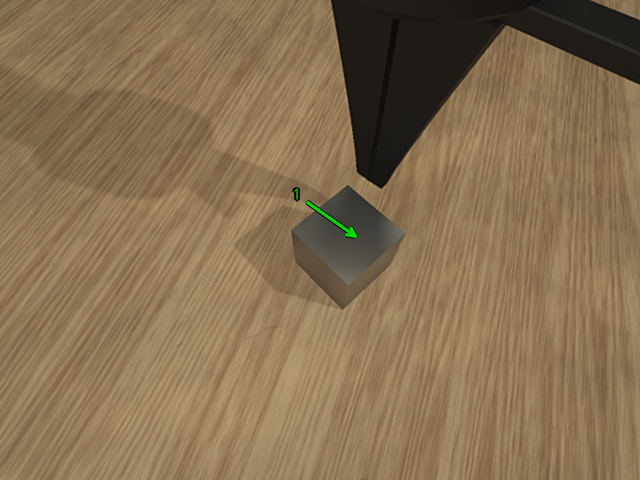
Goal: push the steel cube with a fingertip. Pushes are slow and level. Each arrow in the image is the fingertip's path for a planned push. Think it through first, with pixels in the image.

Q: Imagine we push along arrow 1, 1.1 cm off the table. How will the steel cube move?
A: Center of mass: (345, 249)
Path: (307, 202) to (355, 236)
Looking along the push, its line passes 1.3 cm left of the center of mass.
Pushing on the left turns it clockwise.
Answer: It slides, and turns clockwise by about 40° (seen from above).
